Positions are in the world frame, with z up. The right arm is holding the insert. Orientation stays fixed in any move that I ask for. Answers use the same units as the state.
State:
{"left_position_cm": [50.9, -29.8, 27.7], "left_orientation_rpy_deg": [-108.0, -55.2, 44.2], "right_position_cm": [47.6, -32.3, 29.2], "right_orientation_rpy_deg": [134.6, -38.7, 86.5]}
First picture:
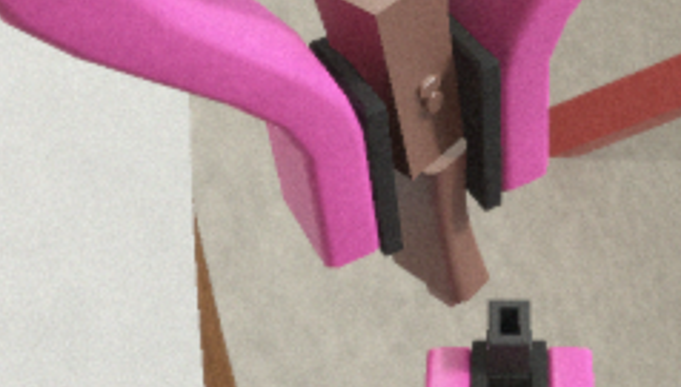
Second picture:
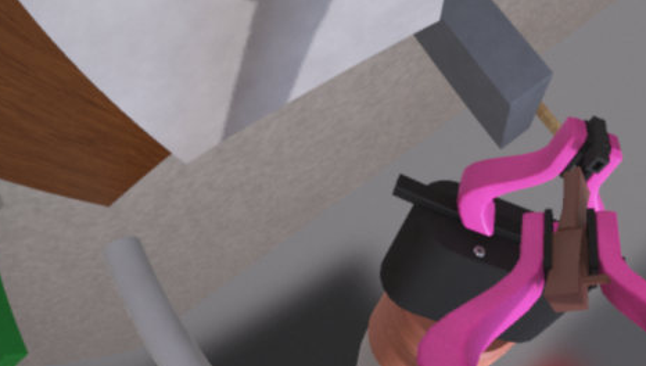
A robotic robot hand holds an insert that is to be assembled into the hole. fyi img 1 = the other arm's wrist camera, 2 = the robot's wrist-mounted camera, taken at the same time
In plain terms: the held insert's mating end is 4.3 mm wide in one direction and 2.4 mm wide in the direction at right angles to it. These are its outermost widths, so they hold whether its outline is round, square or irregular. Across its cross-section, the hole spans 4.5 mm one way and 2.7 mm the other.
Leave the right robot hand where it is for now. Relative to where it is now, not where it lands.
[0.0, 0.0, 0.0]
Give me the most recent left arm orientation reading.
[-108.0, -55.2, 44.2]
